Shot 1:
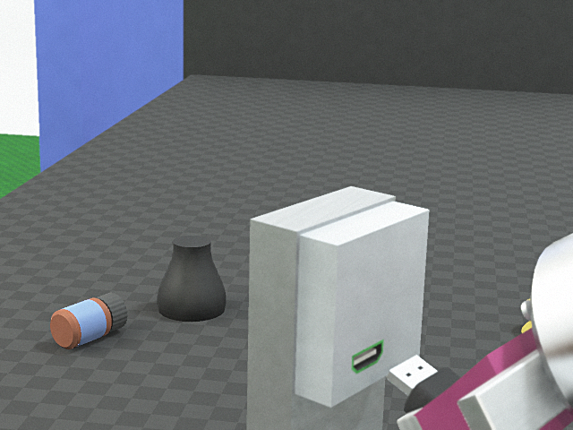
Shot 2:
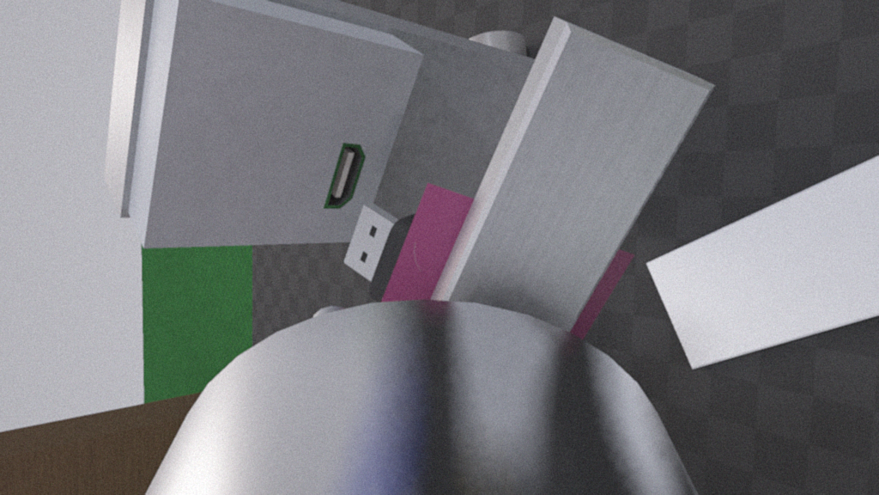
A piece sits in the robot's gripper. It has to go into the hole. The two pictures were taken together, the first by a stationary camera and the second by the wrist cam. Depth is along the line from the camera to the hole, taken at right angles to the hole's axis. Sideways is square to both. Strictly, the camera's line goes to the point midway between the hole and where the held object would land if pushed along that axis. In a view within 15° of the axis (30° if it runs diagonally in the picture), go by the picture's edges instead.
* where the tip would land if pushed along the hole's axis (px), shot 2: (328, 196)
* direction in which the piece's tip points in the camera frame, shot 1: [-0.72, -0.53, 0.45]
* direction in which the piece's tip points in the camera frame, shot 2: [-0.79, -0.51, 0.33]
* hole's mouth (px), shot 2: (346, 177)
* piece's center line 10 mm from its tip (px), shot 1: (427, 389)
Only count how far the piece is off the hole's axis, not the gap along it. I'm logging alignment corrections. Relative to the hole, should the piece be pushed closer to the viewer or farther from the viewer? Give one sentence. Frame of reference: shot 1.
It should be pushed farther from the viewer.
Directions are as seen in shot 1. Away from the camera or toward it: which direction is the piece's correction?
Away from the camera.
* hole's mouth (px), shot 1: (367, 357)
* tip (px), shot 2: (359, 231)
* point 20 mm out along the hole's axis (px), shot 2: (391, 225)
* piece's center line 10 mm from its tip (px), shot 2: (396, 256)
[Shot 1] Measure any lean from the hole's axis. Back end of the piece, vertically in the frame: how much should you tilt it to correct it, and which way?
19°, up
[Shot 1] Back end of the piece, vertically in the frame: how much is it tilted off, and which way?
19°, down
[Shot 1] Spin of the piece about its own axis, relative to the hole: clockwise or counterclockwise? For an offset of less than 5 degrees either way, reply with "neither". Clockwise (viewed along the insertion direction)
neither
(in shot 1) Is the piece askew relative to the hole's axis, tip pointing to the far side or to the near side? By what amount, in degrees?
near side, 10 degrees
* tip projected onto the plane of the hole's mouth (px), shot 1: (358, 354)
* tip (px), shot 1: (399, 368)
